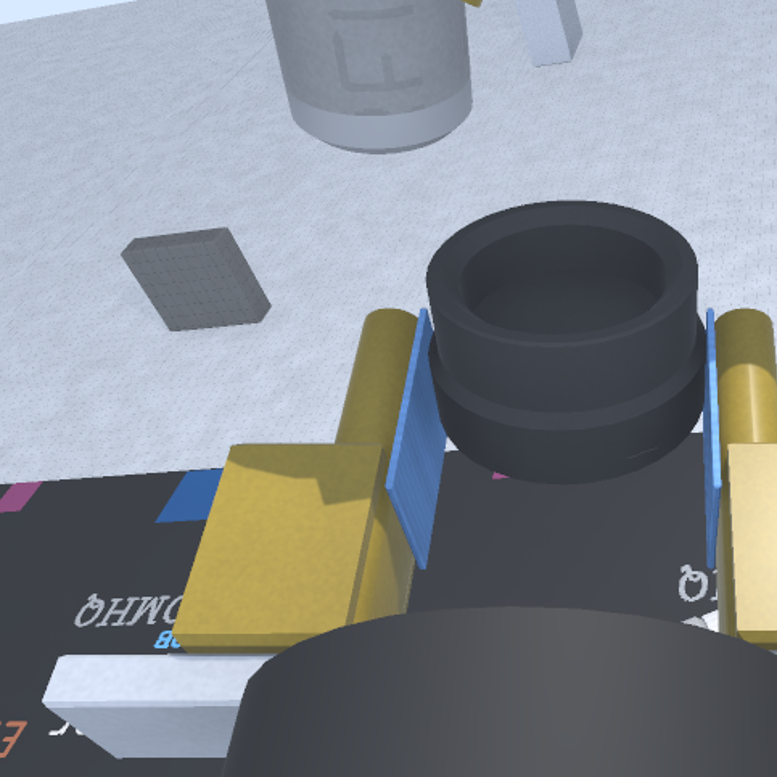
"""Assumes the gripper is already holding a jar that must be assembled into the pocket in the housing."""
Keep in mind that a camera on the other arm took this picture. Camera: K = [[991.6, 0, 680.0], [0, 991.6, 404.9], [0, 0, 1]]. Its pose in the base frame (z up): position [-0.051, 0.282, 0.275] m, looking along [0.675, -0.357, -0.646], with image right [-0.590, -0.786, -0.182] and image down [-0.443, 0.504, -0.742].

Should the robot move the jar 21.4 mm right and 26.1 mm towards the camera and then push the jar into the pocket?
Not yet. Swing the jar's tail end 2° left and 5° away from the camera, pivoting on its leading end. Then make that move, and push it straight in.
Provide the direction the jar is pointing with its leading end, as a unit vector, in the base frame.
[0.20, 0.17, -0.97]
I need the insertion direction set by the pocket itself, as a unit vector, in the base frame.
[0.10, 0.16, -0.98]
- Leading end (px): (385, 116)
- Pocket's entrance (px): (563, 264)
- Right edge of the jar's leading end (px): (459, 112)
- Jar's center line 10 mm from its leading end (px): (375, 49)
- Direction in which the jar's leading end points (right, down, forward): [-0.07, 0.71, 0.70]
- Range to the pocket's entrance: 13.7 cm
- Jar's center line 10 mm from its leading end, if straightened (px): (371, 46)
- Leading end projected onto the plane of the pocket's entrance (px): (399, 189)
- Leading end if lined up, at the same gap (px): (557, 185)
